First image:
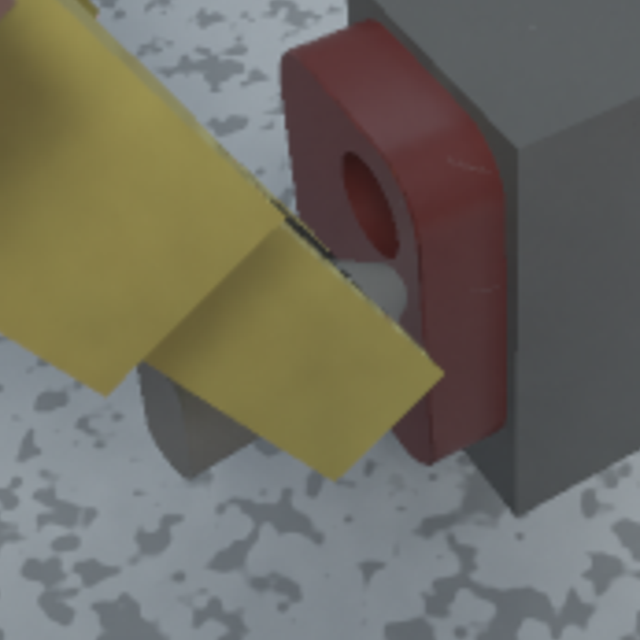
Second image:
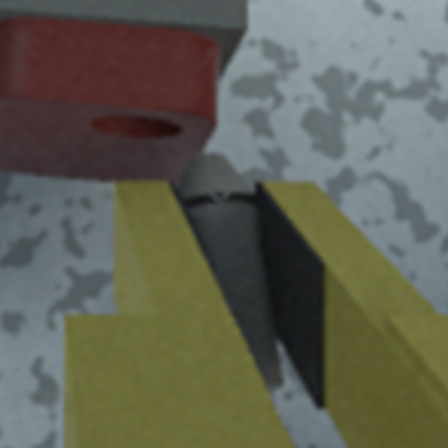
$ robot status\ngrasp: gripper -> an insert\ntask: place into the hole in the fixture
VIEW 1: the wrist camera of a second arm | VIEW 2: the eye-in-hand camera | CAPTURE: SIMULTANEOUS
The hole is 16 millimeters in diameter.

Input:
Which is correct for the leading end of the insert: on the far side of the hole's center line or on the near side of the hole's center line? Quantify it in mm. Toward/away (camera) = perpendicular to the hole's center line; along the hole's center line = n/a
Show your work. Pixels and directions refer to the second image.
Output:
The second image: tip at [206, 158], hole at [136, 127]
The first image: tip at [391, 285], hole at [369, 205]
Let g be the gap along the axis, d the offset away from the second image's camera, and s the offset to the right in the second image
s ≈ 11.9 mm
In the second image it looks 4.4 mm out along the axis: 0.97 g + 0.23 d - 0.01 s = 4.4
In the first image it looks 10.7 mm across the axis (down is positive): 0.75 d + 0.67 s = 10.7
Solving: g = 3.8 mm, d = 3.6 mm
=> Far side, 3.6 mm
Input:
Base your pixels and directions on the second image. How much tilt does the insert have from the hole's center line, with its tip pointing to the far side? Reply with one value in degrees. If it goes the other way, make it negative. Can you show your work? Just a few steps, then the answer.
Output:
If it were straight, the insert would be seen about 78° from end-on
It's seen about 75° from end-on
Its back end leans 78 - 75 = 3° to the near side, so its tip points to the far side
=> 3
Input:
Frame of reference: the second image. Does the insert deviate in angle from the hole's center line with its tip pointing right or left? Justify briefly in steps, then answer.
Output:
Tip at [206, 158]
20 mm back along its center line: [225, 282]
If it were straight, that would be at [203, 283]
The difference has a component of 21.5 px right
At about 6.29 px/mm, that's 21.5 / 6.29 = 3.4 mm
Its back end leans asin(3.4 / 20) = 10° that way, so its tip points left
=> Left
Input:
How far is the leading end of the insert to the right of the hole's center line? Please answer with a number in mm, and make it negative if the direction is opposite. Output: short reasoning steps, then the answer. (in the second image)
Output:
Tip at [206, 158], hole at [136, 127]
Gap along the axis ≈ 3.7 mm
Pushed straight in, it lands at [206, 136]
Its miss has a component of 70.2 px right
Scale that way ≈ 5.9 px/mm
Offset = 70.2 / 5.9 = 11.9 mm
=> 11.9
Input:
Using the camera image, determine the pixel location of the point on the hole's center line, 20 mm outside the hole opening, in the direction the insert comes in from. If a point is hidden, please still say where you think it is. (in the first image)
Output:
[238, 263]
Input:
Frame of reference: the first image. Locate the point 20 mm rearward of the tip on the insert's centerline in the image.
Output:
[269, 356]
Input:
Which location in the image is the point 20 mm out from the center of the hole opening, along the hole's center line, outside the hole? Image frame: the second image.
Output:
[130, 250]
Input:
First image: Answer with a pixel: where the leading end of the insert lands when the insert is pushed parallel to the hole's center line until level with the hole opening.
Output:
[415, 274]
